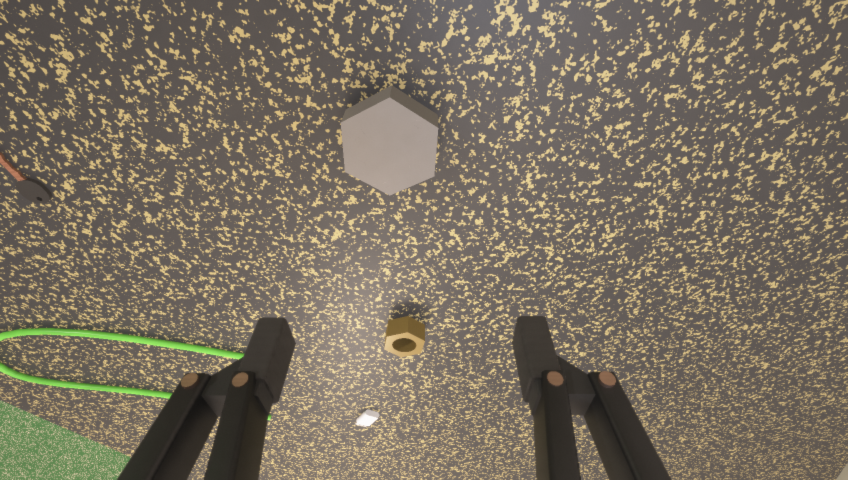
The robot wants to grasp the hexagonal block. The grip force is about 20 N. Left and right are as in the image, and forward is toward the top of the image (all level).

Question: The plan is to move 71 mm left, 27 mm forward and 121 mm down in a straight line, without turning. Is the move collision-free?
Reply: Yes.
